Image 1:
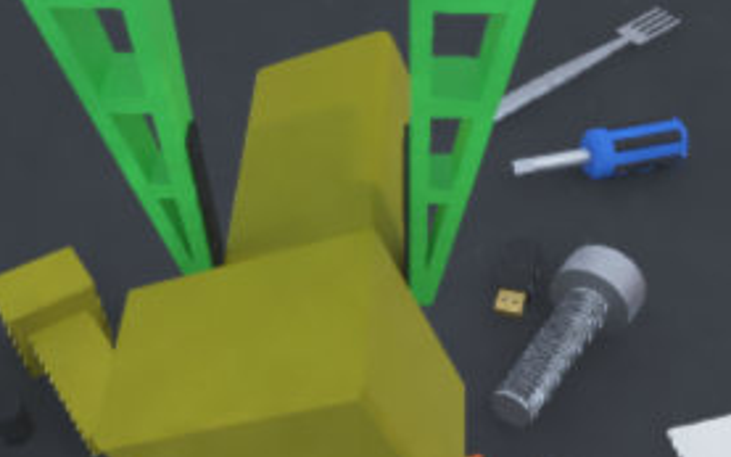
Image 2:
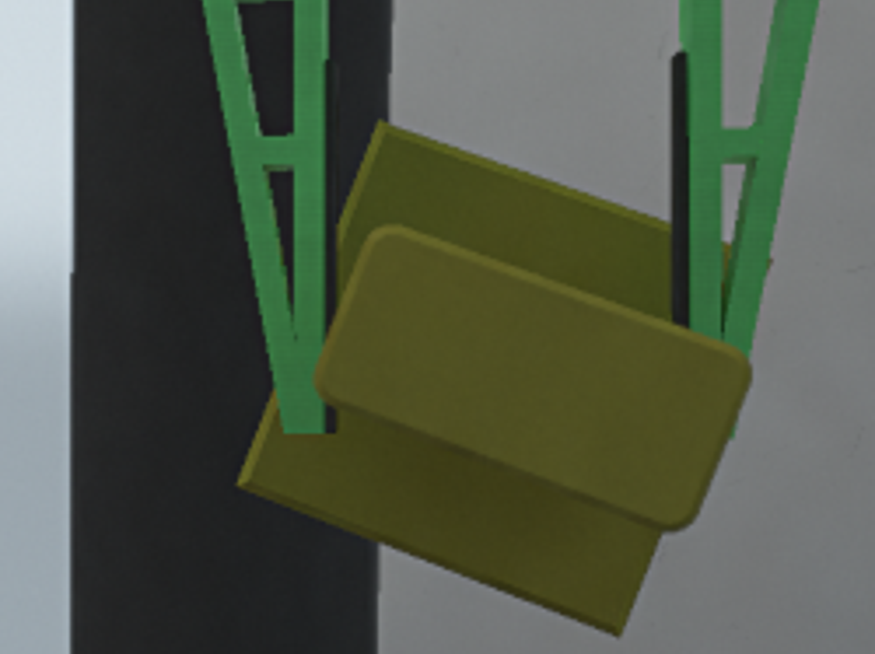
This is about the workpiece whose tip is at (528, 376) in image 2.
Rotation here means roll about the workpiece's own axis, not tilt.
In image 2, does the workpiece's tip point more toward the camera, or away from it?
toward
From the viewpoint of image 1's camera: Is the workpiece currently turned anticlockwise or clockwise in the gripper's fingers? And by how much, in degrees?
anticlockwise, 21 deg
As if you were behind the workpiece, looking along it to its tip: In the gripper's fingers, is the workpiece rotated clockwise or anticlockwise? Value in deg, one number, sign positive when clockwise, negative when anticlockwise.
-21
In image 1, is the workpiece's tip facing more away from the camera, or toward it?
away
